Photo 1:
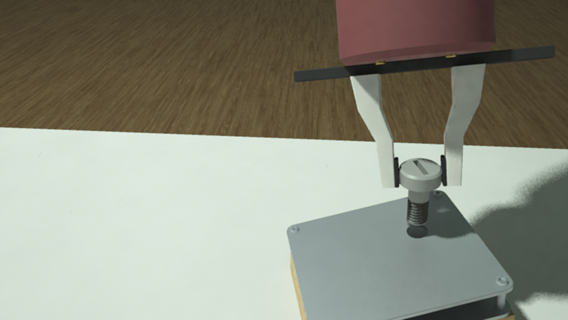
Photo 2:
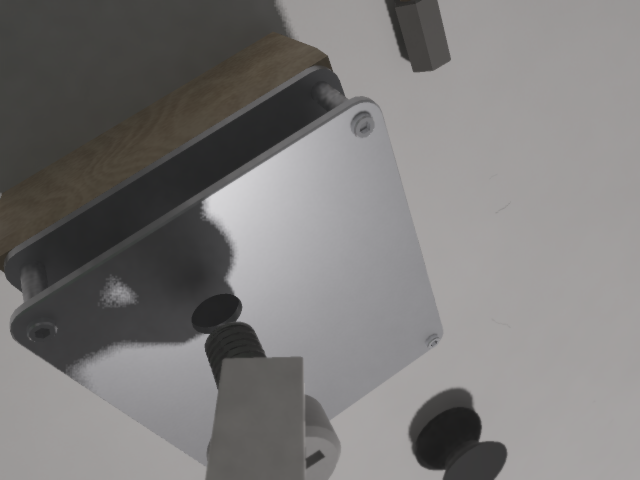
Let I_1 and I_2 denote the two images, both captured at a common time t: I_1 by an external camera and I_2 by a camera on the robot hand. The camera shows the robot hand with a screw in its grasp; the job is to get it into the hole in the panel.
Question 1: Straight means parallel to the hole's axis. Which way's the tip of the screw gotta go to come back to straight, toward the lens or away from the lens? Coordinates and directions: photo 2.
Toward
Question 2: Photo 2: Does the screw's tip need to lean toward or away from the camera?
It needs to lean toward the camera.
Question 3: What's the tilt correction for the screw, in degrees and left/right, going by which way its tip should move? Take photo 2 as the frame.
4° left
